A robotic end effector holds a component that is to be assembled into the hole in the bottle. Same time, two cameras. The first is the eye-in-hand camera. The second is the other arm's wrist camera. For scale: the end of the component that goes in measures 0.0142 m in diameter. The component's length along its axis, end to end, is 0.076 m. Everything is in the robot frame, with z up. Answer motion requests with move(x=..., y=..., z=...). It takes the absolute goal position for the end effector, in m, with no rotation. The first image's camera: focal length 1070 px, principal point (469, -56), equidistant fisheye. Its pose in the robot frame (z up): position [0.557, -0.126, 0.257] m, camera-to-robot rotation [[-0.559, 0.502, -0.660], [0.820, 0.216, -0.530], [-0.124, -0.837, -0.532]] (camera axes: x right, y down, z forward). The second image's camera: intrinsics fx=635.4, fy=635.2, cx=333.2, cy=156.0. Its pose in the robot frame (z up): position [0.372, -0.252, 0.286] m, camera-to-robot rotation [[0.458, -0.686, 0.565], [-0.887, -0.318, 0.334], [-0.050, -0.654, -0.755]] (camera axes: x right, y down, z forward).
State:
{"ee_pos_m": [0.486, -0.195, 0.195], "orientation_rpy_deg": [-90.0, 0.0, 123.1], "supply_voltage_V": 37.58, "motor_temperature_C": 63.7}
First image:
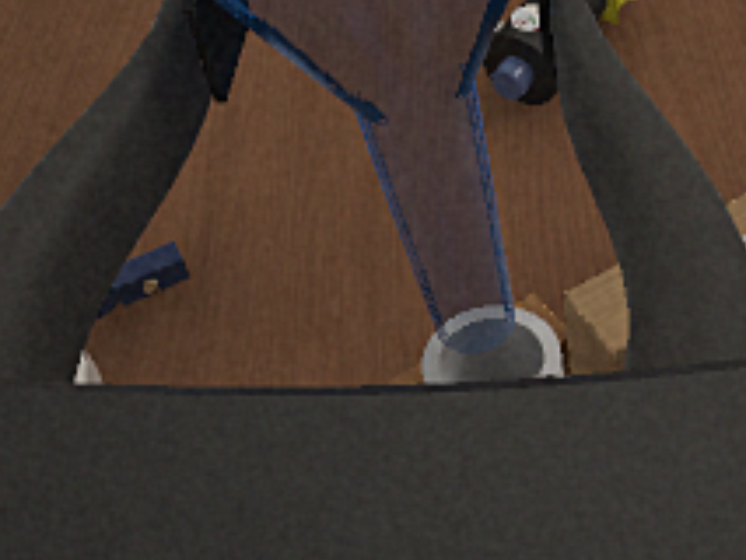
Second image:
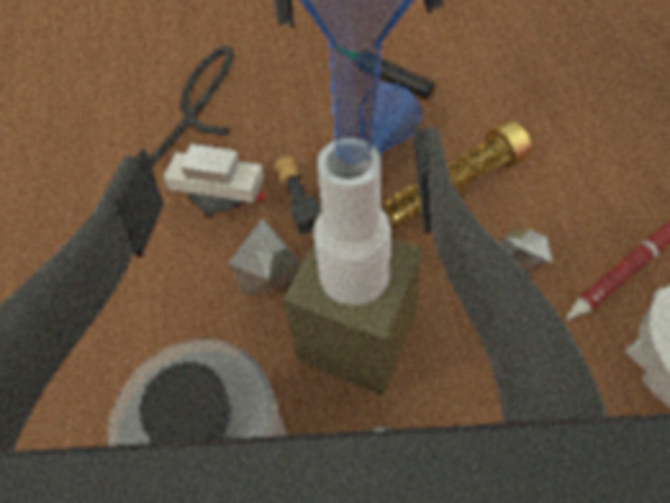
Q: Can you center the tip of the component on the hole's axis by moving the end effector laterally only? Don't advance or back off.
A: move(x=0.487, y=-0.193, z=0.195)
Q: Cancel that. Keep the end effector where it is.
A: move(x=0.486, y=-0.195, z=0.195)
